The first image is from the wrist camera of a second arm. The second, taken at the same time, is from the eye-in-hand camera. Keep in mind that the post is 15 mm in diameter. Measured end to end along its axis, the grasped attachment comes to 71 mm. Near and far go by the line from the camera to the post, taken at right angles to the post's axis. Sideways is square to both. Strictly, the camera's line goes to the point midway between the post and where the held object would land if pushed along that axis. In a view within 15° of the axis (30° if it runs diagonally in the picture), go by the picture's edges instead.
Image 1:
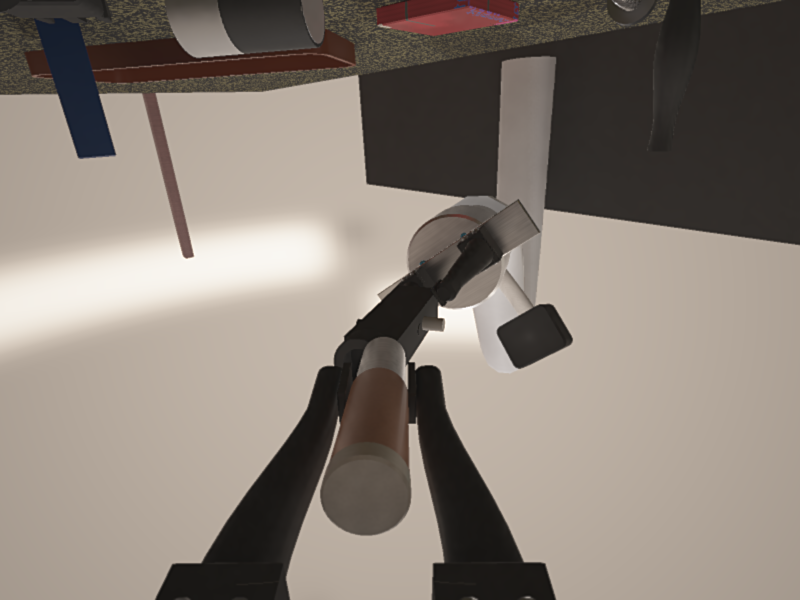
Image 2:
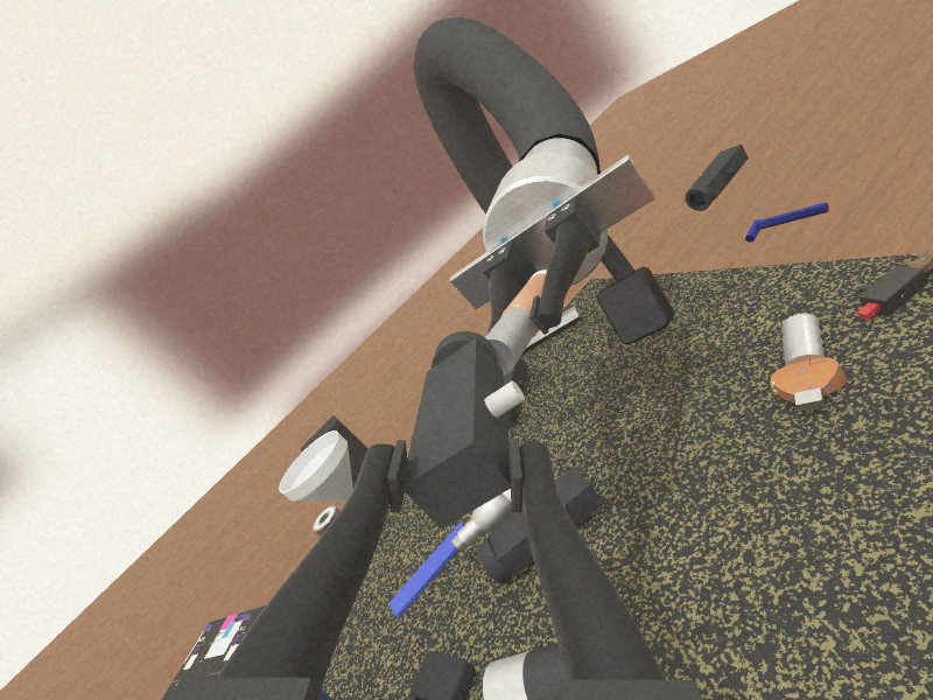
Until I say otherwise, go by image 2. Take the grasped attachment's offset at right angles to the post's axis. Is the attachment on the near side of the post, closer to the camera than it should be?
No

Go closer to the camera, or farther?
Closer.

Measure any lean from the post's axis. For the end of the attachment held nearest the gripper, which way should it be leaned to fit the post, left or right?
left

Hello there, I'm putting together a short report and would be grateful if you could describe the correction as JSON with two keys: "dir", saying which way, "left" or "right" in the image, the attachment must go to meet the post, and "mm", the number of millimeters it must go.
{"dir": "right", "mm": 8.0}

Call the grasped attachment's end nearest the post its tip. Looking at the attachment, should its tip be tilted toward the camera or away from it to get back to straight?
toward

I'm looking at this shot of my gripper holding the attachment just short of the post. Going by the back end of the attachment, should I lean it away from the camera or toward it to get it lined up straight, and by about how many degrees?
Away from the camera, 15°
